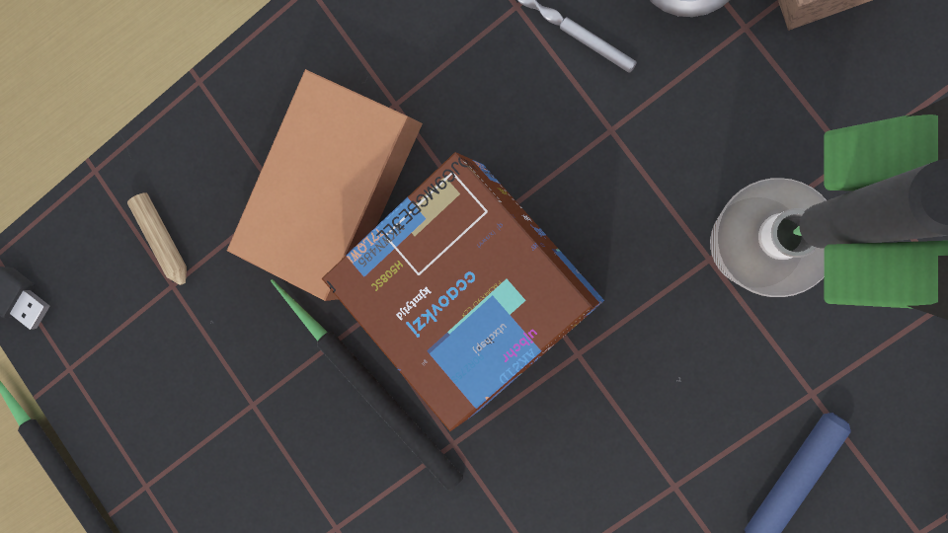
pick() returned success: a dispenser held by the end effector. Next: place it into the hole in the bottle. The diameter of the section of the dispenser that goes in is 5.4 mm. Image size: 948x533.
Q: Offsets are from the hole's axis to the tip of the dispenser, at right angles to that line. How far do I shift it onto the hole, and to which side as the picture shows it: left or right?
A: 0.8 mm to the right
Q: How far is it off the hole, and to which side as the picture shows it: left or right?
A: 0.8 mm to the left
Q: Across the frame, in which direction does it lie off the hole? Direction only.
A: left
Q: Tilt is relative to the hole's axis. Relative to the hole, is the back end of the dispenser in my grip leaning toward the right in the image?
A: Yes
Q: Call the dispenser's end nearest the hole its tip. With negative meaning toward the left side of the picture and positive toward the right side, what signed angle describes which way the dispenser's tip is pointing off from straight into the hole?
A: -3°
